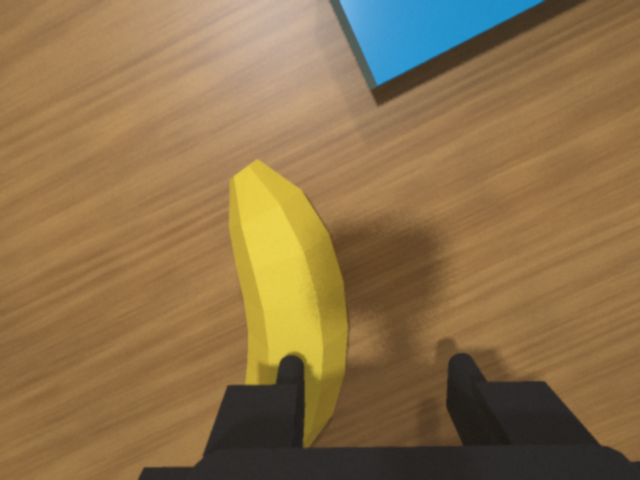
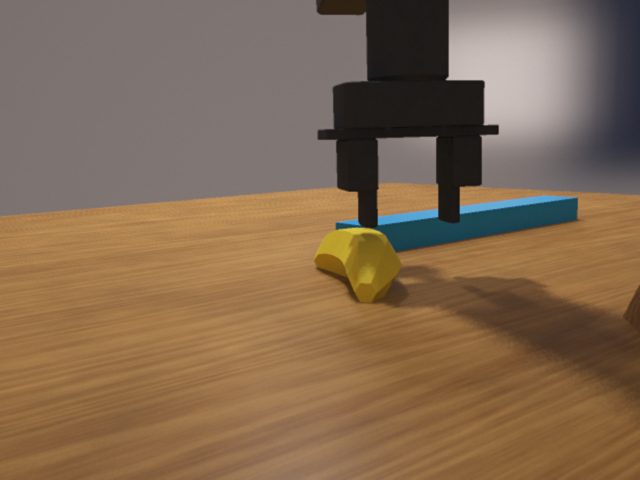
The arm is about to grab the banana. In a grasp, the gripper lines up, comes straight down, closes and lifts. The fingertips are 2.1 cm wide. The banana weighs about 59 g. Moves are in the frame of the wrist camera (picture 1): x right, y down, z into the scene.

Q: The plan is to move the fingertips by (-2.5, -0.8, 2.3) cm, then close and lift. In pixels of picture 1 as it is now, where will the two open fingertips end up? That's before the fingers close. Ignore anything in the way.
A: (236, 341) and (359, 340)

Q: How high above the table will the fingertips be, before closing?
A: 1.0 cm

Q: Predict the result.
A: It's held firmly, and lifts cleanly.
